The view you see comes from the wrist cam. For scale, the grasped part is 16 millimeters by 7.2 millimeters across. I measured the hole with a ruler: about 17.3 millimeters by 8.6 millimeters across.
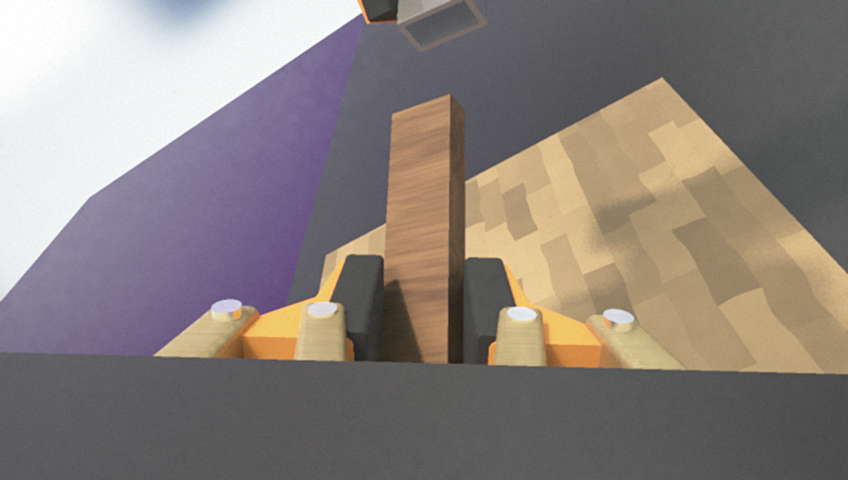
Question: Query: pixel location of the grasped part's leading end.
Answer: (428, 112)
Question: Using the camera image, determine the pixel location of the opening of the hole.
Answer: (441, 24)
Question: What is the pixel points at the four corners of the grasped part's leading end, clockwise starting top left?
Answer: (392, 114), (450, 93), (465, 110), (408, 128)
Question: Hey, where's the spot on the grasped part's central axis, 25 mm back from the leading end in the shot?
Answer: (425, 207)
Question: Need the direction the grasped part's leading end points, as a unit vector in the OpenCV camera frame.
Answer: [0.03, -0.93, 0.37]
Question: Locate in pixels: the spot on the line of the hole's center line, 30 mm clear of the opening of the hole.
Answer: (440, 126)
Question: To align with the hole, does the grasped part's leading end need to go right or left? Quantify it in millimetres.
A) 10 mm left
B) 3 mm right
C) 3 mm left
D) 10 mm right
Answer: B
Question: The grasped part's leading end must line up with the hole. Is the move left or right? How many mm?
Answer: 3 mm right
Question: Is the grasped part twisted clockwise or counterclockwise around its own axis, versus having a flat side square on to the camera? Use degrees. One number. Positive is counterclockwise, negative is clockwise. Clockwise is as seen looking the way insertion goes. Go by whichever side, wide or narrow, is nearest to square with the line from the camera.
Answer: 32.3
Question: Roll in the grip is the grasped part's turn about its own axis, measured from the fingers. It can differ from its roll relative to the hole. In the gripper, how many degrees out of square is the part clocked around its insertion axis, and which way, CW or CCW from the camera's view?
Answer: 31.9° CCW
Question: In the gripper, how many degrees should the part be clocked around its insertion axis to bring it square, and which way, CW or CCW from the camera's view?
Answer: 31.9° CW
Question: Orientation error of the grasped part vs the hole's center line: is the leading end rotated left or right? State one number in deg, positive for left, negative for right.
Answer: 0.0
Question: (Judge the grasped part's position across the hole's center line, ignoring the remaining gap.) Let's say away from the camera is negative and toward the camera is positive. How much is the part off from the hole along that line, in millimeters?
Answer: -2 mm
